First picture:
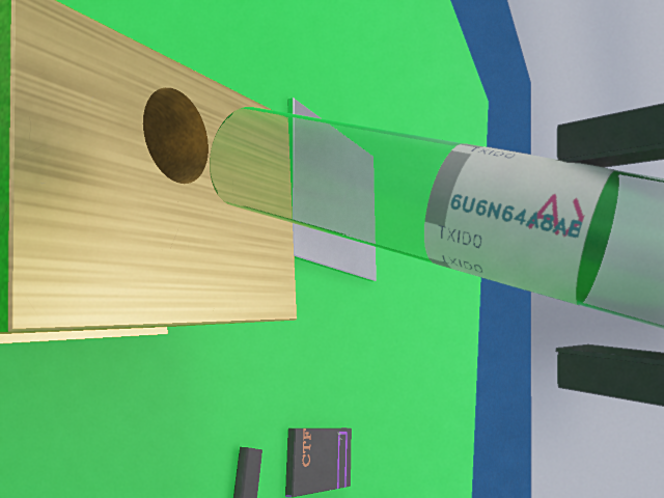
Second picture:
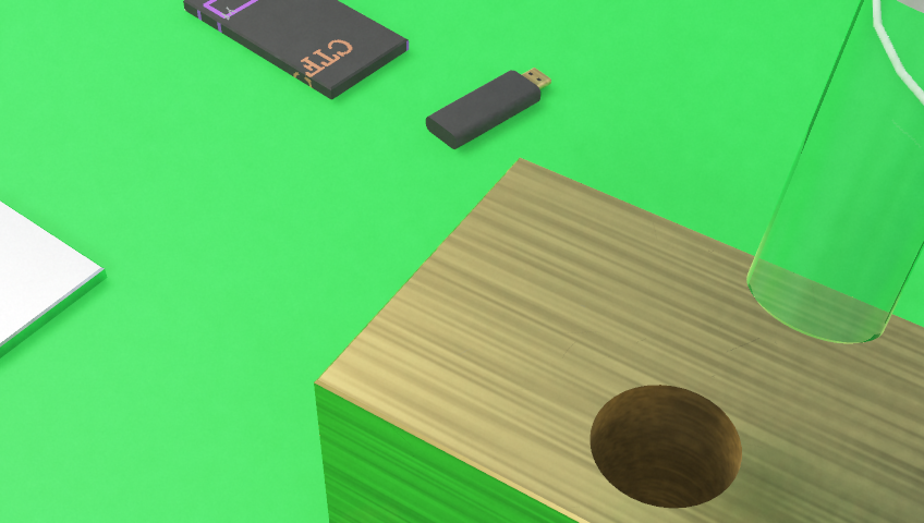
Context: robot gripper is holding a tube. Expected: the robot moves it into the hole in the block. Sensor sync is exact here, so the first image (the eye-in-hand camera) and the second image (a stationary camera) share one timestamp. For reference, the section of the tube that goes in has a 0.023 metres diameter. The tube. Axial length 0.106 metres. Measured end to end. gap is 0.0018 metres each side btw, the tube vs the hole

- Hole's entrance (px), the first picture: [177, 136]
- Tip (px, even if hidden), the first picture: [242, 156]
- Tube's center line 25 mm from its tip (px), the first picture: [331, 177]
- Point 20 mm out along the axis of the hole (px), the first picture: [237, 122]
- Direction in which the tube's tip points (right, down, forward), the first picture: [-0.82, -0.25, 0.51]
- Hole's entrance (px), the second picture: [665, 444]
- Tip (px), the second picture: [813, 305]
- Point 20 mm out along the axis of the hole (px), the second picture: [680, 371]
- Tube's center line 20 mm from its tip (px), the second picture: [860, 198]
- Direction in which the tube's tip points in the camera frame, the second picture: [-0.24, 0.84, 0.49]
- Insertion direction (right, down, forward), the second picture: [-0.01, 0.70, 0.72]
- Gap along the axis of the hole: 31.8 mm
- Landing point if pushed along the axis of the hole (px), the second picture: [778, 425]
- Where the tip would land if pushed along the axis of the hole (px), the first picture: [138, 177]
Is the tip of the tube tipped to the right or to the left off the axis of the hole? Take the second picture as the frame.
Left
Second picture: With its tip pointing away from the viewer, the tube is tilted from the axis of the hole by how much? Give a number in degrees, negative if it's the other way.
-19
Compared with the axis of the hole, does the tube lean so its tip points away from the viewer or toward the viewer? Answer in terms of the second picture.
Toward
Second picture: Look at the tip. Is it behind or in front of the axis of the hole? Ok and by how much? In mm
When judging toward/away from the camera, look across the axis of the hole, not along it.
10.4 mm behind
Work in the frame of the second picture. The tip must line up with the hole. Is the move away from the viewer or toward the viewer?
Toward
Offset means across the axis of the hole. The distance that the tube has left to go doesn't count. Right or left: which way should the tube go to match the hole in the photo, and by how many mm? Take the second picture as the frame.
Left, 18.1 mm
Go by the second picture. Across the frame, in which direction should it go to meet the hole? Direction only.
left
